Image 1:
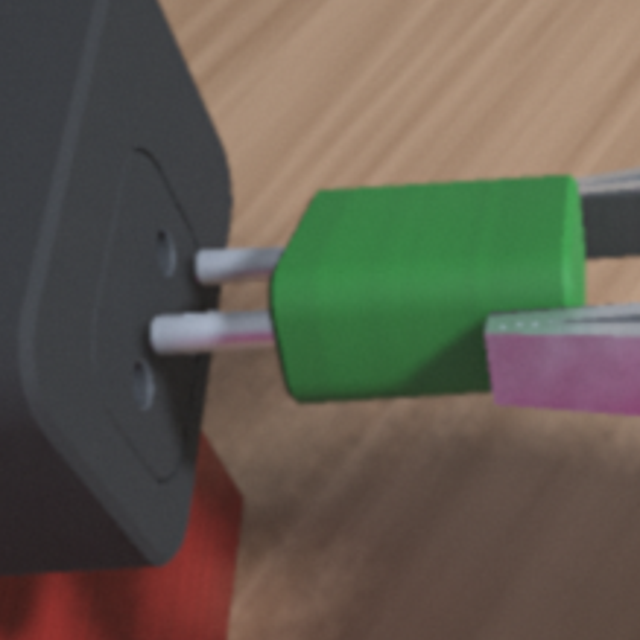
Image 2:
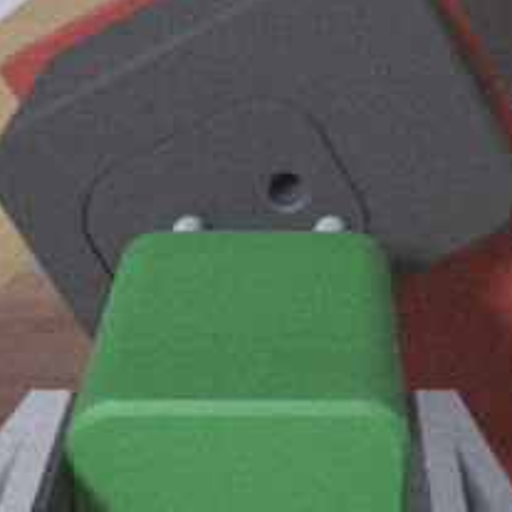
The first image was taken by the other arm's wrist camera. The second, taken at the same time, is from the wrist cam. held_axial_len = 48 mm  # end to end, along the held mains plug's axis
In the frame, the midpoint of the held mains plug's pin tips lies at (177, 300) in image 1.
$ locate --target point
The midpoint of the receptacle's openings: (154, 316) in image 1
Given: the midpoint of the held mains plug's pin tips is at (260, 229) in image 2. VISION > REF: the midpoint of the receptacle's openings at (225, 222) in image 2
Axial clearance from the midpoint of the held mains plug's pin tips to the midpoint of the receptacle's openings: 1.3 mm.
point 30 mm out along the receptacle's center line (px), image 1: (411, 300)
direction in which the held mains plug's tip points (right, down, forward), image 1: [-1.00, 0.06, 0.00]
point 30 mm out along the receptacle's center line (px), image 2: (205, 356)
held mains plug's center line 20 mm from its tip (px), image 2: (253, 314)
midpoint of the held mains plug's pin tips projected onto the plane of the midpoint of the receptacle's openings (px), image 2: (261, 225)
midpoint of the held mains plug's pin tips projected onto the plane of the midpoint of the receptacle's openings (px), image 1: (167, 301)
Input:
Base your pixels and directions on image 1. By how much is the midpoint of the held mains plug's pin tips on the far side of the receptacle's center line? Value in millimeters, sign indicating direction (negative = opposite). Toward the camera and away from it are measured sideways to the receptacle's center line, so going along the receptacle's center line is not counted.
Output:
+4.5
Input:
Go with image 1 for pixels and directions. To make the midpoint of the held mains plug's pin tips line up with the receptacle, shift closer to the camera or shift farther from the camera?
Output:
closer
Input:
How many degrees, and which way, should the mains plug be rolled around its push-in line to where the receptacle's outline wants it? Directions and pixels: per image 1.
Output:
29° counterclockwise.
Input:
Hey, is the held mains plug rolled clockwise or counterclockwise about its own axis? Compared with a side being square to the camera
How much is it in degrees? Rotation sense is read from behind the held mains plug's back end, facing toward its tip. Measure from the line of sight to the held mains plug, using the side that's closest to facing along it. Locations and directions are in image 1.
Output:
24 degrees counterclockwise
